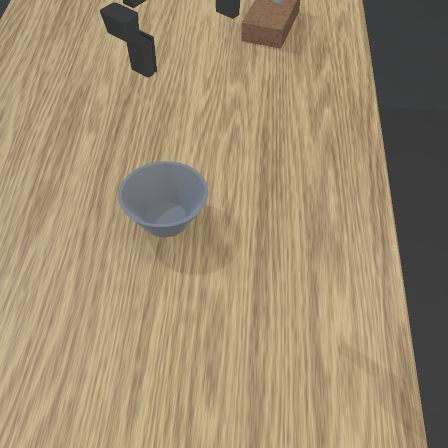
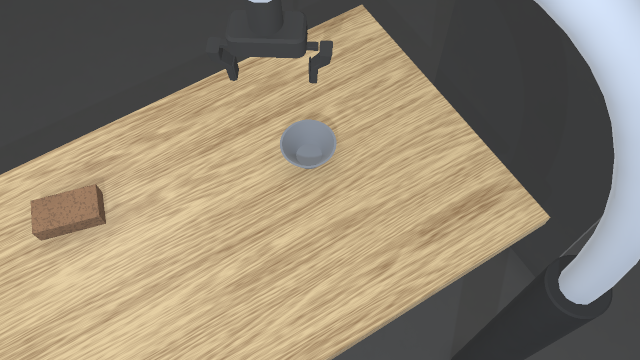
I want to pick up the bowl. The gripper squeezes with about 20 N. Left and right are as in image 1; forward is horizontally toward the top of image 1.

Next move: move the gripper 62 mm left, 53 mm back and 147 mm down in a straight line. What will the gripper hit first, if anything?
Nothing
